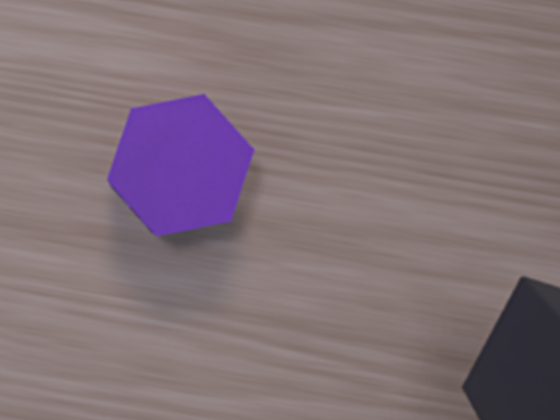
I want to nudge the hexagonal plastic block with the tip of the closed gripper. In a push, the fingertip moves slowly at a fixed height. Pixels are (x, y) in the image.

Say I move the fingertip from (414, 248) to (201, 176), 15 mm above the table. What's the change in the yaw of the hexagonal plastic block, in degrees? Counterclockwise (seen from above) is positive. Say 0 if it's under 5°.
0
